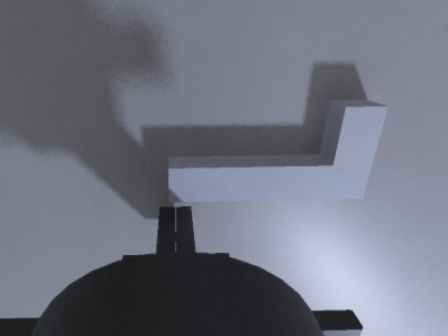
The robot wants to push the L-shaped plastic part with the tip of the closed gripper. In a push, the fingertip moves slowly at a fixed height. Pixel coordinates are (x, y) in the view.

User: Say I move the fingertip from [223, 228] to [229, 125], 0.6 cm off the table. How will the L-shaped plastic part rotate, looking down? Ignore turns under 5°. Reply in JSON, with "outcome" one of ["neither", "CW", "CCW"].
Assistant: {"outcome": "CW"}
